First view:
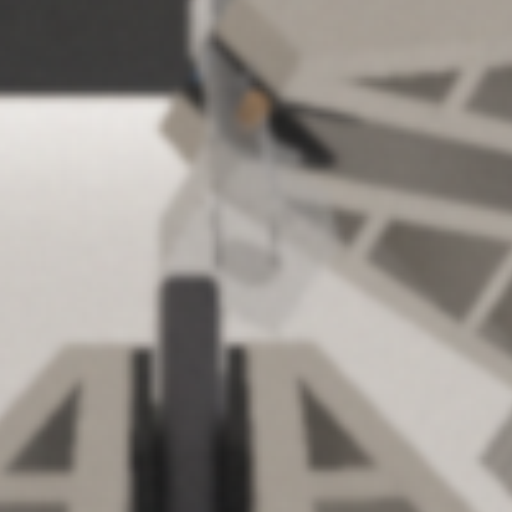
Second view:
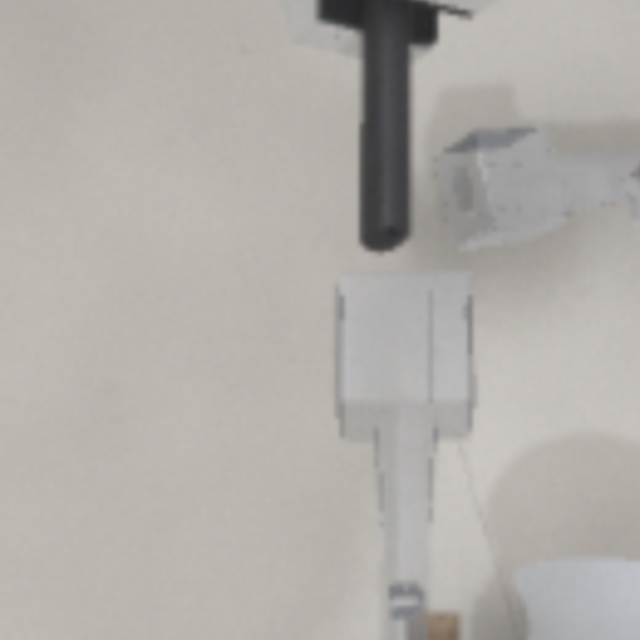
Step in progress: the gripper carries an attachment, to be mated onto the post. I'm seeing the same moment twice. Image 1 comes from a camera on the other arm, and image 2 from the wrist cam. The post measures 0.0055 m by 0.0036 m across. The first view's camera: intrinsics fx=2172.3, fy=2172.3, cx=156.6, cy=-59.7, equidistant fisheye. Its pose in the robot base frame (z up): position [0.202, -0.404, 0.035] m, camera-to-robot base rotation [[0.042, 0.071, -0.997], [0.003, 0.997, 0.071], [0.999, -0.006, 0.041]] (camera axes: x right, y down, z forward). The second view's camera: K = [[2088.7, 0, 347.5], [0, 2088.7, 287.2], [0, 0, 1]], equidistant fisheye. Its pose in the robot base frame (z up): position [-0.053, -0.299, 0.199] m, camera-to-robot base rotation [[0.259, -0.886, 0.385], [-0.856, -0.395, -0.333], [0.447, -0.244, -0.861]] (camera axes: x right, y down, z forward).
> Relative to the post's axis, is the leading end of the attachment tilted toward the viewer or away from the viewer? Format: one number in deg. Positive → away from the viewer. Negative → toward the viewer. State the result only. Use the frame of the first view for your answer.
0

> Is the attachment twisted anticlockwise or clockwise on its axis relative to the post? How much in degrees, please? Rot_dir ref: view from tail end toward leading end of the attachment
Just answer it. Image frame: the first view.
Anticlockwise, 30°

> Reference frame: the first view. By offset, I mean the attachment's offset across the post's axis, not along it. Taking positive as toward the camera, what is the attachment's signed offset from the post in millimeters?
-1.1 mm

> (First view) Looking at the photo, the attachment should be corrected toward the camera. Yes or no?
Yes

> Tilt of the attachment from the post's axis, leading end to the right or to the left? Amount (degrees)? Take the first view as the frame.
0°

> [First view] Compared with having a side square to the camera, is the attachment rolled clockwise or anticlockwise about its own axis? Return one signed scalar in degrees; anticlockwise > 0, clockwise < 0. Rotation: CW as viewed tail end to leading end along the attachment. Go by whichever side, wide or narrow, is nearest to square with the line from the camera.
33
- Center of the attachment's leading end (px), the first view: x=246, y=263
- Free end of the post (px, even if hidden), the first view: x=188, y=288
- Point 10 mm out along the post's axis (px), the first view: x=188, y=236
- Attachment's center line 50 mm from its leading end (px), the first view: x=233, y=51
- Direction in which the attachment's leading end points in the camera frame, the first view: [-0.01, 0.33, -0.94]
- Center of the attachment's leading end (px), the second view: x=405, y=295
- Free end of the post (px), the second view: x=385, y=244
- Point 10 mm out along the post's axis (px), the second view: x=384, y=354
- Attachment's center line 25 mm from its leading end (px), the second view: x=405, y=591
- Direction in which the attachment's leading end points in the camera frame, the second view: [0.01, -0.94, 0.33]
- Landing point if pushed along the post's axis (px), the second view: x=405, y=223
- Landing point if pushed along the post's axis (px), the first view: x=249, y=297
